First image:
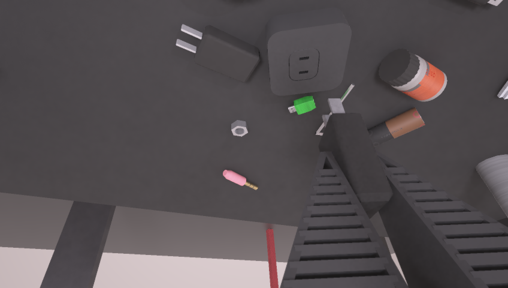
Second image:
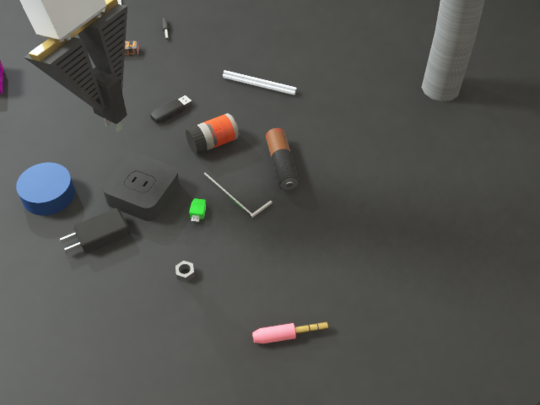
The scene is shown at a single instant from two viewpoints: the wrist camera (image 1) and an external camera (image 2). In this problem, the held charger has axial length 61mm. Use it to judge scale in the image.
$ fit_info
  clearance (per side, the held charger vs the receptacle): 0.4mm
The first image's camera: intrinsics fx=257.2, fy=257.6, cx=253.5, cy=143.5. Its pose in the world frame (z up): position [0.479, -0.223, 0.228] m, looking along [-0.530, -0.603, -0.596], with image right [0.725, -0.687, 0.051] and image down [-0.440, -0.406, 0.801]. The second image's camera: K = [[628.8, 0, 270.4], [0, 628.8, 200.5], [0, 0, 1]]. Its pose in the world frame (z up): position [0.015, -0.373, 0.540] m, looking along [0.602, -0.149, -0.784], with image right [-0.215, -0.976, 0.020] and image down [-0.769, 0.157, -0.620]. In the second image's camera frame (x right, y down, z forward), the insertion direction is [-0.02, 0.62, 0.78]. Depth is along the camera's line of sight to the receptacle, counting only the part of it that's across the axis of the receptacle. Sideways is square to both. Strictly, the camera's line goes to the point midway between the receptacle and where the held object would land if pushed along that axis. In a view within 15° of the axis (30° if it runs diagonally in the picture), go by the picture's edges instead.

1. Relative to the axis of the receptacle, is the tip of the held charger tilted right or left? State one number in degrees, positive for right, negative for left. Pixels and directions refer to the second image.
0

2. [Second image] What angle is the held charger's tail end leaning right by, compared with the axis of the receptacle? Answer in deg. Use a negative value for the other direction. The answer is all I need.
0

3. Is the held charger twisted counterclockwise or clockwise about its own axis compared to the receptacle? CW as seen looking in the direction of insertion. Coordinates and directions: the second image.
clockwise

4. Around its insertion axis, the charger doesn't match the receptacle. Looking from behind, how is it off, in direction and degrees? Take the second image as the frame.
Clockwise by 8°

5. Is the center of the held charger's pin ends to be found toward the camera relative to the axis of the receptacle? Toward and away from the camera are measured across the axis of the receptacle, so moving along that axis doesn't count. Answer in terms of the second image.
no

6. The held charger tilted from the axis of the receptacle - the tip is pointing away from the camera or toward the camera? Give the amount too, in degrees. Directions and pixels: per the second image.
0°

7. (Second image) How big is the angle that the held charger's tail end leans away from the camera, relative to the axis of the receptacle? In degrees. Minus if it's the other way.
0
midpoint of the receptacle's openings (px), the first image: [303, 65]
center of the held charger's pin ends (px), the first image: [330, 107]
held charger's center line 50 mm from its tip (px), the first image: [356, 189]
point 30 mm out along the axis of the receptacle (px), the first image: [311, 92]
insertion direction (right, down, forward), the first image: [-0.05, -0.80, 0.60]
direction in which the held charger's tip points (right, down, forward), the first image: [-0.05, -0.80, 0.60]
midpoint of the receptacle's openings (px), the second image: [139, 181]
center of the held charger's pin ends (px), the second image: [113, 127]
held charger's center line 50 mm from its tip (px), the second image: [103, 85]
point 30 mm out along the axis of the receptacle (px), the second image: [135, 161]
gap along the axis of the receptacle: 64 mm
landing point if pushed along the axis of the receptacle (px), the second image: [125, 173]
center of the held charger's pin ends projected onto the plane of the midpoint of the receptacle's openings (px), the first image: [309, 42]
